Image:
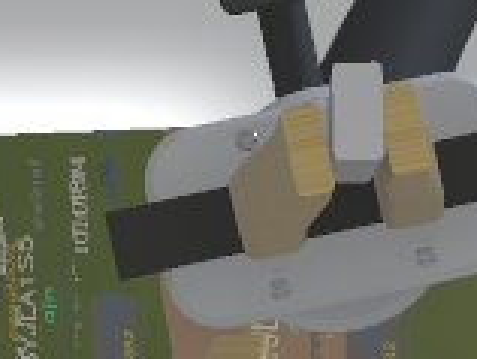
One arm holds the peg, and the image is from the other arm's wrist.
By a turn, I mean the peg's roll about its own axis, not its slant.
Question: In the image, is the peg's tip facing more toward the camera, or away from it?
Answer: Toward
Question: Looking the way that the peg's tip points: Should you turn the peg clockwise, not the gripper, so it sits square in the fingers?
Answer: Yes
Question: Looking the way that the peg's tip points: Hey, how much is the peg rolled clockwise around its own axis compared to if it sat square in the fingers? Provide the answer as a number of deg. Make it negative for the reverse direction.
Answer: -11
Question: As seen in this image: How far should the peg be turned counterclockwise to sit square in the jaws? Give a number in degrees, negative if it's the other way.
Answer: 11
